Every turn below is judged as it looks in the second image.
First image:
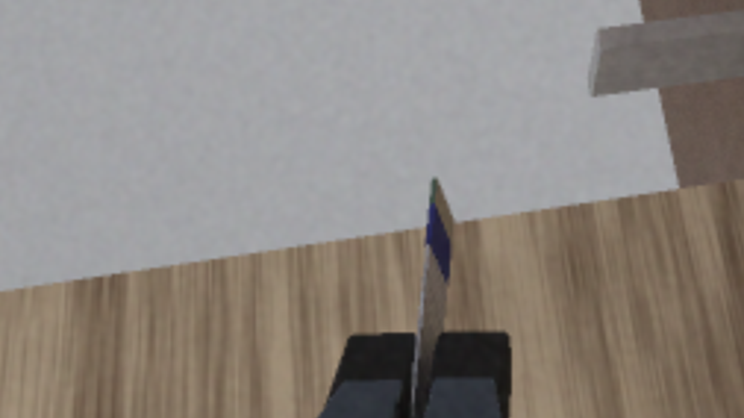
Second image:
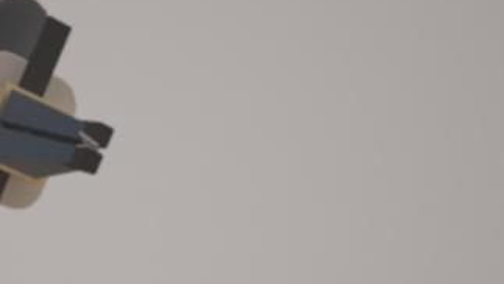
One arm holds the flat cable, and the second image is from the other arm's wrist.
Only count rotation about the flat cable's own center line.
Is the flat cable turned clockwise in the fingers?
Yes
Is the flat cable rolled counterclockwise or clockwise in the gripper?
Clockwise
